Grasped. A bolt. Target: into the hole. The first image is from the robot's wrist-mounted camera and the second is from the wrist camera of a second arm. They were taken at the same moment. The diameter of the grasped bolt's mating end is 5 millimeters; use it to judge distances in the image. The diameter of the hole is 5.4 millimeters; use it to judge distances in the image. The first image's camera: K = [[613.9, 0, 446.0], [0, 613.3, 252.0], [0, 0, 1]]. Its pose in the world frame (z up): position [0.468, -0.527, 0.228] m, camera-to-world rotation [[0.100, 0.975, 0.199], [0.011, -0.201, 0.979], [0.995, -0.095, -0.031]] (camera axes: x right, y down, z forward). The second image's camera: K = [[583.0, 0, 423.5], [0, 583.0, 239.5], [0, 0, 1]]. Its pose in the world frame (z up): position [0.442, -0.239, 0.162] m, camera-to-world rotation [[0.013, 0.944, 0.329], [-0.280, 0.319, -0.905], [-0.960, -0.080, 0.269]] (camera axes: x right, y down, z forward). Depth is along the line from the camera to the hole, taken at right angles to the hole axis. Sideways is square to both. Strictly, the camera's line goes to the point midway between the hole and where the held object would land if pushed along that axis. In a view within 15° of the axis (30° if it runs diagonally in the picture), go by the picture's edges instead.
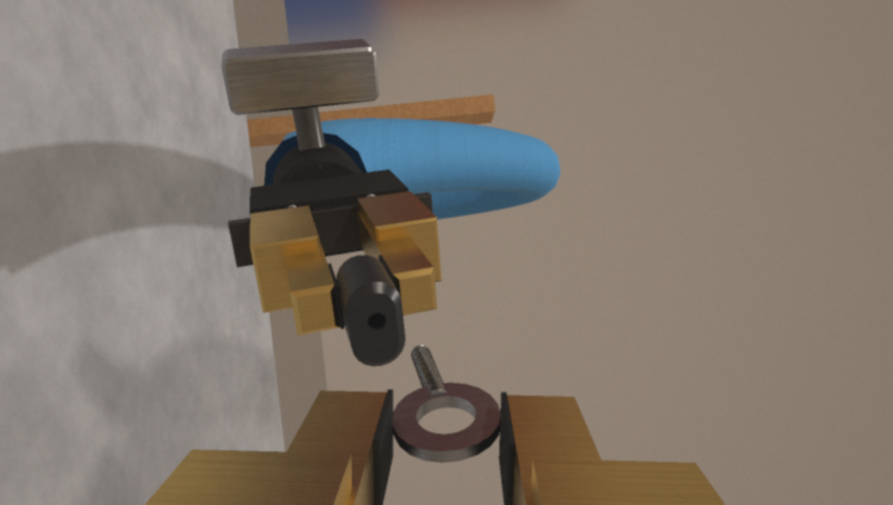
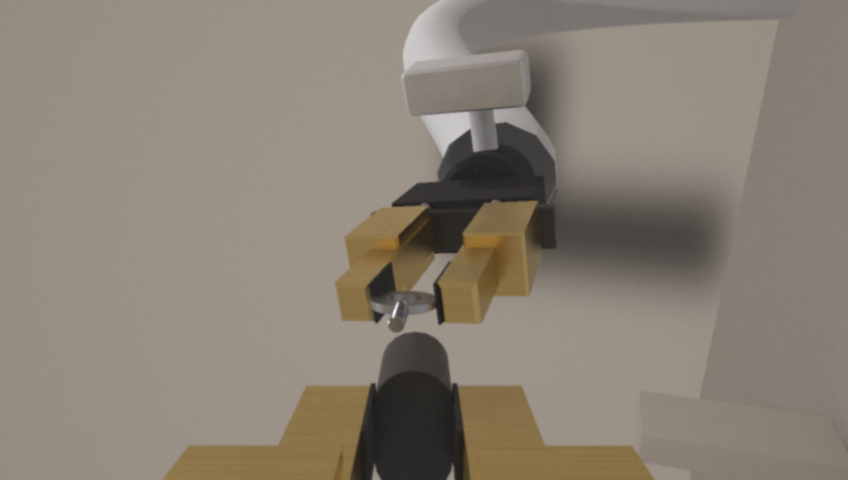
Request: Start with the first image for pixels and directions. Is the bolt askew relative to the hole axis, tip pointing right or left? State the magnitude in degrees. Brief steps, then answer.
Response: Tip at (420, 353)
30 mm back along its center line: (449, 428)
If it were straight, that would be at (456, 422)
The difference has a component of 8.5 px left
At about 4.96 px/mm, that's 8.5 / 4.96 = 1.7 mm
Its rear end leans asin(1.7 / 30) = 3° that way, so its tip points right
Final answer: Right, 3°
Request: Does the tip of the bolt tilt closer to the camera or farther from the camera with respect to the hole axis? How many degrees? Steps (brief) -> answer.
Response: Tip at (420, 353)
30 mm back along its center line: (449, 428)
If it were straight, that would be at (456, 422)
The difference has a component of 2.3 px farther from the camera
At about 3.97 px/mm, that's 2.3 / 3.97 = 0.6 mm
Its rear end leans asin(0.6 / 30) = 1° that way, so its tip points closer to the camera
Final answer: Closer, 1°
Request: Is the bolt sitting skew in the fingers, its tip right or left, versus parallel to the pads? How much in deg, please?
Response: Left, 15°
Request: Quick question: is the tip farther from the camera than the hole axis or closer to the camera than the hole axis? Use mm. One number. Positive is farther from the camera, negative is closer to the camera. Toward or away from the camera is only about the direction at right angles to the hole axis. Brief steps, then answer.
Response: The first image: tip at (420, 353), hole at (376, 321)
The second image: tip at (396, 325), hole at (415, 372)
Let g be the gap along the axis, d the offset away from the first image's camera, and s the offset to the right in the first image
s ≈ 6.8 mm
In the first image it looks 11.4 mm out along the axis: 0.46 g + 0.89 d - 0.04 s = 11.4
In the second image it looks 13.4 mm out along the axis: 0.39 g - 0.89 d + 0.23 s = 13.4
Solving: g = 27.7 mm, d = -1.2 mm
Final answer: -1.2
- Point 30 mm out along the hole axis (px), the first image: (399, 373)
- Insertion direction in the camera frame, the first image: [-0.28, -0.32, 0.90]
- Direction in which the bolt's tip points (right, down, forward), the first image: [-0.24, -0.36, 0.90]
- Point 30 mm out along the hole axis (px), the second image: (417, 332)
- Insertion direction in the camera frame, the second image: [0.00, 0.17, -0.98]
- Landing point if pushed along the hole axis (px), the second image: (390, 360)
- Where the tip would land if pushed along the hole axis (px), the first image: (396, 308)
